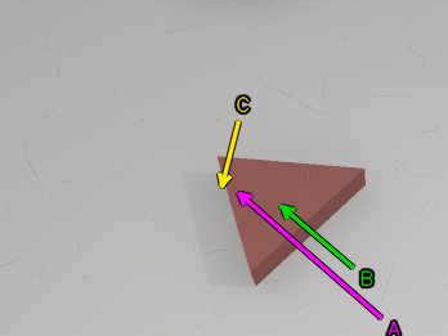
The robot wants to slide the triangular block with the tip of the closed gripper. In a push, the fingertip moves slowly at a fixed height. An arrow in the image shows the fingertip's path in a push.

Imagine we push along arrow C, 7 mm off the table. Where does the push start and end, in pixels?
From (238, 122) to (222, 185)

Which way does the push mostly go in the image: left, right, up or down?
down

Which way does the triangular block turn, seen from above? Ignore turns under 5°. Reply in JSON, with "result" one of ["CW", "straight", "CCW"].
{"result": "CCW"}
